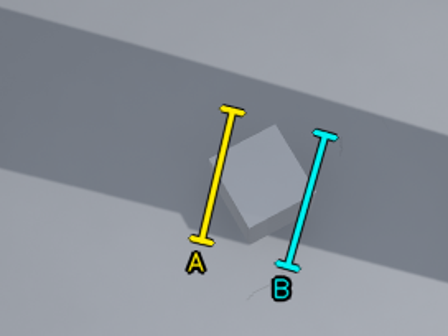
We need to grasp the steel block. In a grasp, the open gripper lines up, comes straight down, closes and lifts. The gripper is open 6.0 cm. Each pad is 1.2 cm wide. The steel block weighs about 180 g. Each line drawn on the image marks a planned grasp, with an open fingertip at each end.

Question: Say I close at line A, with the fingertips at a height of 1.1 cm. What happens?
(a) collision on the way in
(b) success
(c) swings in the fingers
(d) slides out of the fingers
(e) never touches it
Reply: d
